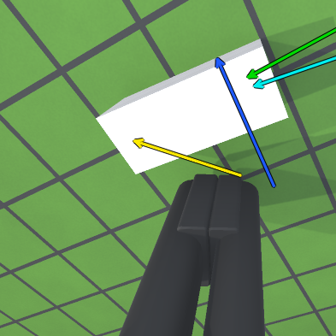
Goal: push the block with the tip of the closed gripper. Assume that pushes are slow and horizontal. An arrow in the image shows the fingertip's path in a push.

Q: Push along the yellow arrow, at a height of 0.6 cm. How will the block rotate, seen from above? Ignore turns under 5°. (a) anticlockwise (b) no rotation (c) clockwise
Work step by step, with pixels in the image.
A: The push goes from [240, 175] to [135, 141].
In the image, it goes mostly left.
The center of mass is at [197, 106]. Projected to the push's height, it's at [199, 102].
The push's line passes below the center of mass.
Pushing left, below the center of mass, turns it clockwise.
Answer: c
